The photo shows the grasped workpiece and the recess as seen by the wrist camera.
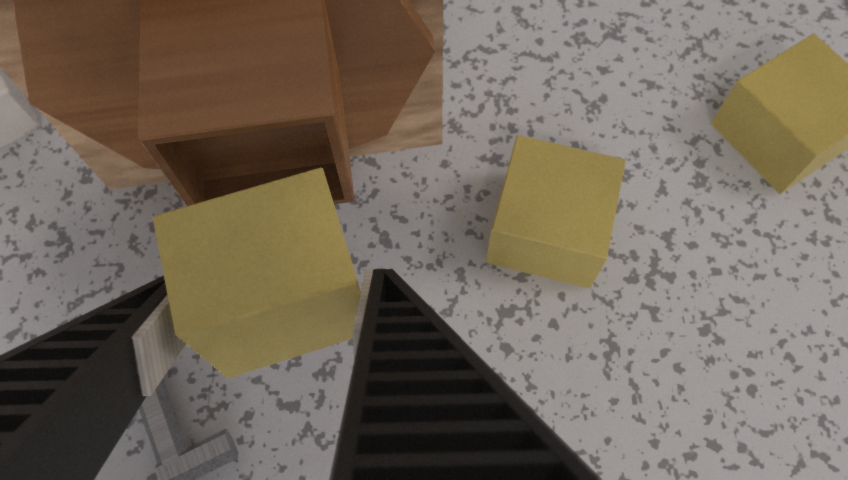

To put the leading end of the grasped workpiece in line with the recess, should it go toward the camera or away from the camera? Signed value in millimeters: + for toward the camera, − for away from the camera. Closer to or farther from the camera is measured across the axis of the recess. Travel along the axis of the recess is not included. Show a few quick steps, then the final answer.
Leading end at (258, 226), recess at (259, 174)
Gap along the axis ≈ 12.6 mm
Pushed straight in, it lands at (254, 171)
Its miss has a component of 3.0 px toward the camera
Scale that way ≈ 2.45 px/mm
Offset = 3.0 / 2.45 = 1.2 mm
Answer: -1.2
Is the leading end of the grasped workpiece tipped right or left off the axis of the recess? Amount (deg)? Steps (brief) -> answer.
Leading end at (258, 226)
20 mm back along its center line: (281, 317)
If it were straight, that would be at (263, 320)
The difference has a component of 18.2 px right
At about 5.41 px/mm, that's 18.2 / 5.41 = 3.4 mm
Its tail end leans asin(3.4 / 20) = 10° that way, so its leading end points left
Answer: 10° left
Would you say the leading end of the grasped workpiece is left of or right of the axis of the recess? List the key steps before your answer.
Leading end at (258, 226), recess at (259, 174)
Gap along the axis ≈ 12.6 mm
Pushed straight in, it lands at (254, 171)
Its miss has a component of 4.2 px left
Scale that way ≈ 4.93 px/mm
Offset = 4.2 / 4.93 = 0.9 mm
Answer: Left
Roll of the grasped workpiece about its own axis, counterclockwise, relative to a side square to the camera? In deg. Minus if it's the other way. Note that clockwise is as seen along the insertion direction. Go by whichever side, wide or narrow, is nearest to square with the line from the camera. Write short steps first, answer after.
Across its leading end, its midline runs from (183, 248) to (331, 204)
Square to the camera, that would run from (180, 244) to (331, 208)
So it's rolled about 7° counterclockwise
Answer: 7
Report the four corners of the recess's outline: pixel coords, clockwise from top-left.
(154, 144), (324, 121), (344, 199), (205, 218)
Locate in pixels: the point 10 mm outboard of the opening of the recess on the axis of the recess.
(261, 217)
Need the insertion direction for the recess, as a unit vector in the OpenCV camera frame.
[-0.15, -0.90, 0.40]
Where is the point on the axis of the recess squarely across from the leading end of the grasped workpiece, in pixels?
(262, 228)
